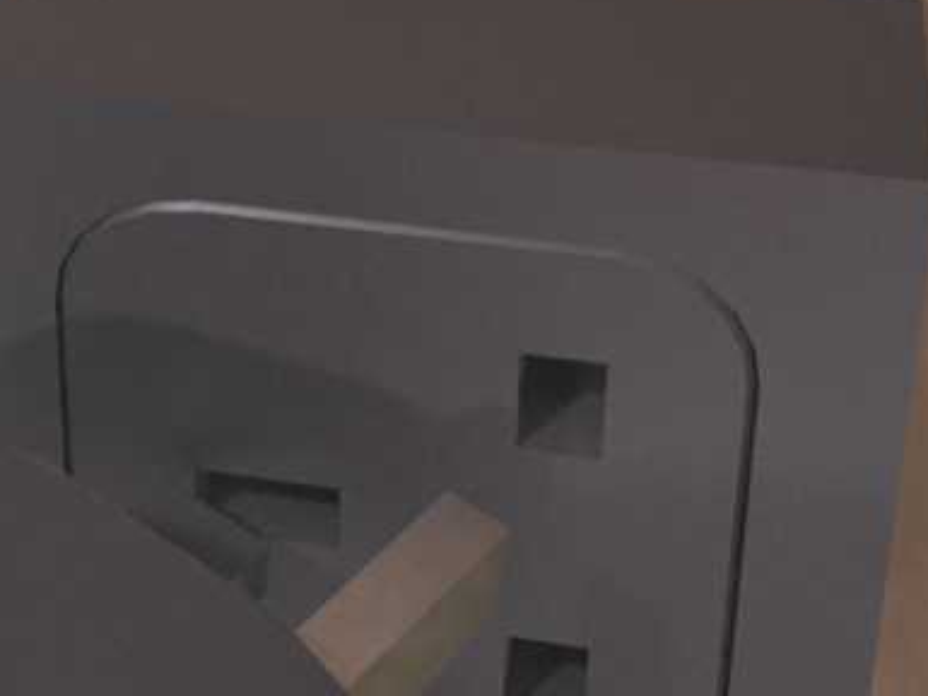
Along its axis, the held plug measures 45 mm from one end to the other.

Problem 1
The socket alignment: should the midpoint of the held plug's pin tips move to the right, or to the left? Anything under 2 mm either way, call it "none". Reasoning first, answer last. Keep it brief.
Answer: Leading end at [321, 597], socket at [390, 526]
Gap along the axis ≈ 7.2 mm
Pushed straight in, it lands at [337, 512]
Its miss has a component of 54.6 px to the left
Scale that way ≈ 17.0 px/mm
Offset = 54.6 / 17.0 = 3.2 mm
Final answer: right
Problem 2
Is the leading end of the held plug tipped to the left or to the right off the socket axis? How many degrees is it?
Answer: right, 28°
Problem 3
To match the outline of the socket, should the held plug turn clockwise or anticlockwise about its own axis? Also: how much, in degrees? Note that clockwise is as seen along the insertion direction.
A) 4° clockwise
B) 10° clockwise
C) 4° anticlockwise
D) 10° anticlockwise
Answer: C
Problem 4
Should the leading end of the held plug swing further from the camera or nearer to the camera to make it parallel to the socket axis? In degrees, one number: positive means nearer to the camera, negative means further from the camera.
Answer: -3
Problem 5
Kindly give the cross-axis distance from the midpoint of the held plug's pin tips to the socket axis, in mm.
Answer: 3.2 mm
